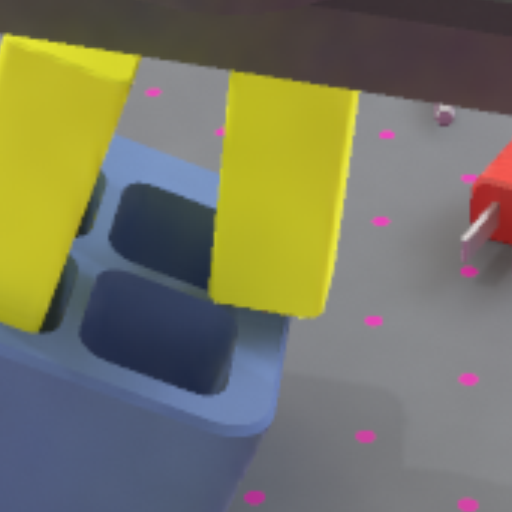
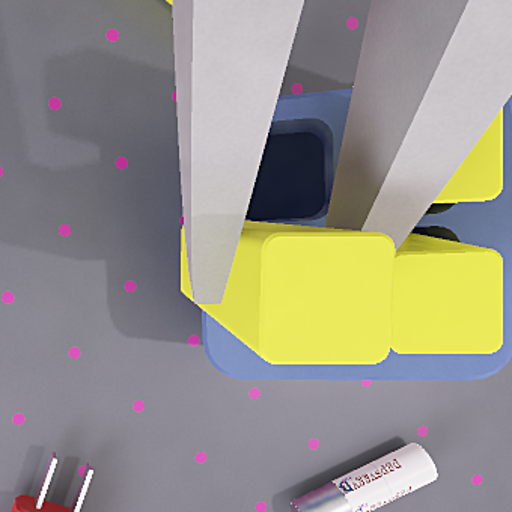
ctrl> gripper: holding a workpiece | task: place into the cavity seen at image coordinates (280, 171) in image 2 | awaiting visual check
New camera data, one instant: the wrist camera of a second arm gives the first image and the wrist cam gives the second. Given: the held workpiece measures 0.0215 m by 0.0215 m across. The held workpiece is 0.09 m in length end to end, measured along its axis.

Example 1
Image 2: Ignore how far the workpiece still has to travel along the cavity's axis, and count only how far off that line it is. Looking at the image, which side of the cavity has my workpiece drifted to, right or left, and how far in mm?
Left, 16.4 mm

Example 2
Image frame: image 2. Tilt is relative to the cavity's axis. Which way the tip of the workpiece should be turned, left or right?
It should be turned to the right.

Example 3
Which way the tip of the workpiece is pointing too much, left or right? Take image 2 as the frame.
It points too much to the left.

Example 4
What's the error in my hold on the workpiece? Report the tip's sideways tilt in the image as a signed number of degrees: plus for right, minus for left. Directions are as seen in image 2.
-15°

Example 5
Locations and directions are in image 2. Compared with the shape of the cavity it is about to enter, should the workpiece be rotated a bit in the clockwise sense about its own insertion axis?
No

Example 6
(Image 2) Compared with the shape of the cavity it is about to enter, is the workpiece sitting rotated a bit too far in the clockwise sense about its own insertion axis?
Yes

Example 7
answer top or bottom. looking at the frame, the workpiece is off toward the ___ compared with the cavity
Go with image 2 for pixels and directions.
bottom
